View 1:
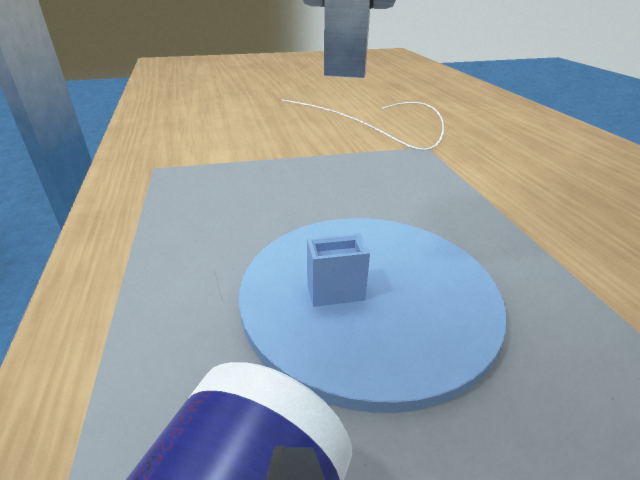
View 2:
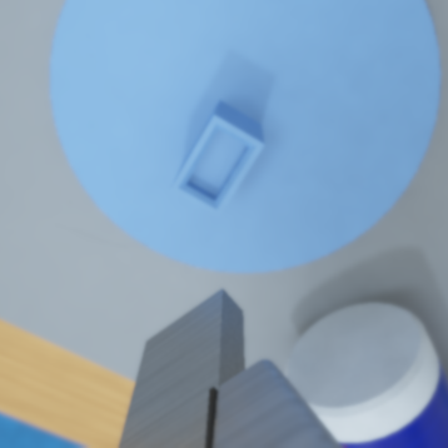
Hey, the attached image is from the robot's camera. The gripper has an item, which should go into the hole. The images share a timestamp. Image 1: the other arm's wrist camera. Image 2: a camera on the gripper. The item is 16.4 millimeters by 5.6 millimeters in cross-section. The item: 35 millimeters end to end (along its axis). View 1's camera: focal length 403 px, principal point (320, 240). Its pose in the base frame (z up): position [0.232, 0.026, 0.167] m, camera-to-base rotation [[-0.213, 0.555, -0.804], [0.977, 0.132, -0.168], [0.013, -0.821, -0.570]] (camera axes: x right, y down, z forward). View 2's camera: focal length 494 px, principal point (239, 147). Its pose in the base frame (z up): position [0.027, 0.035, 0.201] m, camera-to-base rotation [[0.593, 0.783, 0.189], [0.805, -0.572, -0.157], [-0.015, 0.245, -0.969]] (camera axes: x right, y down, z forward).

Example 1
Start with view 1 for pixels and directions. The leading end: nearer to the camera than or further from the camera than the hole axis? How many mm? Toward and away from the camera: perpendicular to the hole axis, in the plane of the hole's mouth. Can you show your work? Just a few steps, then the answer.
View 1: leading end at (344, 75), hole at (337, 245)
View 2: leading end at (194, 324), hole at (216, 167)
Let g be the gap along the axis, d the offset away from view 1's camera, and s the offset to the right in view 1
s ≈ -0.3 mm
In view 1 it looks 69.0 mm out along the axis: 0.81 g + 0.58 d = 69.0
In view 2 it looks 1.7 mm across the axis (right is positive): -0.84 d + 0.55 s = 1.7
Solving: g = 86.8 mm, d = -2.2 mm
Final answer: 2.2 mm nearer
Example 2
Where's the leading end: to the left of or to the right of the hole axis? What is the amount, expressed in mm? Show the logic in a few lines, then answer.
Leading end at (344, 75), hole at (337, 245)
Gap along the axis ≈ 86.3 mm
Pushed straight in, it lands at (337, 247)
Its miss has a component of 0.6 px to the left
Scale that way ≈ 1.89 px/mm
Offset = 0.6 / 1.89 = 0.3 mm
Final answer: 0.3 mm left
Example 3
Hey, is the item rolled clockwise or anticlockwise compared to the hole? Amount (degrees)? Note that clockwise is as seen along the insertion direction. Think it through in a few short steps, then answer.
Across its leading end, its midline runs from (325, 74) to (365, 76)
Matched to the hole, that would run from (325, 76) to (364, 74)
So it's rolled about 21° clockwise
Final answer: 21° clockwise
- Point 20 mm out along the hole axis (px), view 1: (339, 213)
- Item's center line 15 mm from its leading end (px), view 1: (346, 34)
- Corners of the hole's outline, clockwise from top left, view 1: (314, 241), (355, 237), (361, 249), (318, 254)
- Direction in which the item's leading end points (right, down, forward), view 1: [0.00, 0.80, 0.60]
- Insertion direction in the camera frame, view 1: [-0.01, 0.82, 0.57]
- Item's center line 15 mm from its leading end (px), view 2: (186, 392)
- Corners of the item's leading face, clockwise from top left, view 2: (146, 339), (222, 286), (243, 309), (167, 361)
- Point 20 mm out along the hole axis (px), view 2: (212, 186)
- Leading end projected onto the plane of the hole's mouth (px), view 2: (220, 172)
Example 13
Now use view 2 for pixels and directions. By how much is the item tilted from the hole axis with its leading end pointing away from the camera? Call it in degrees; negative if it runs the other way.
-2
